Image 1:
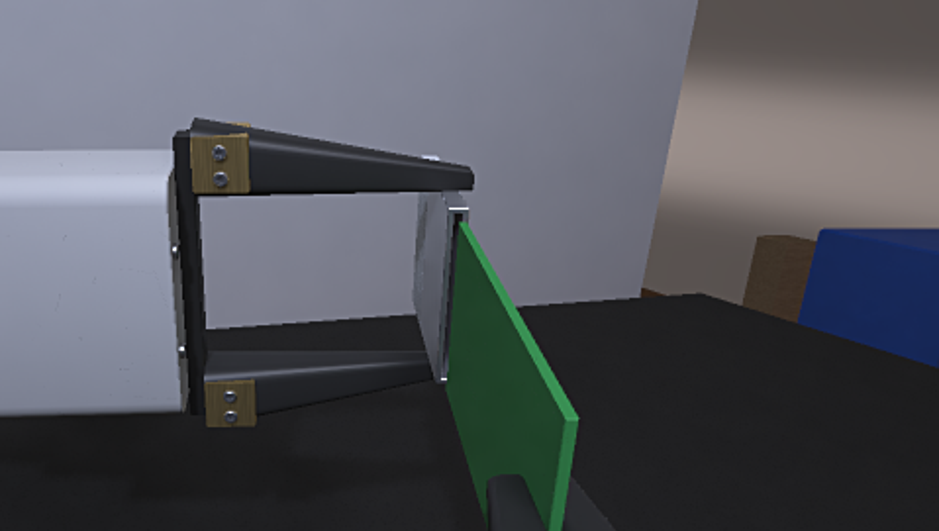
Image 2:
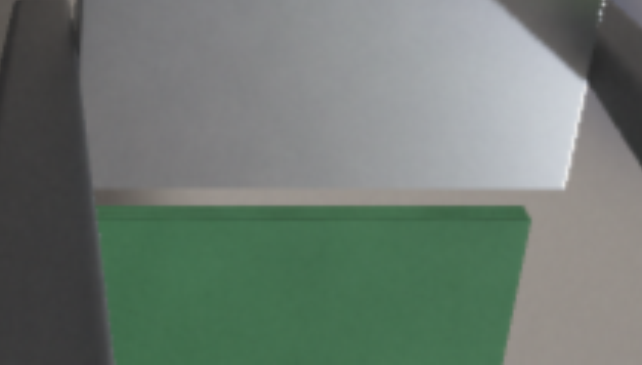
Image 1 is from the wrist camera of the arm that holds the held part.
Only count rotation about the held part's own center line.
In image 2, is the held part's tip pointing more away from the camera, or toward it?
toward
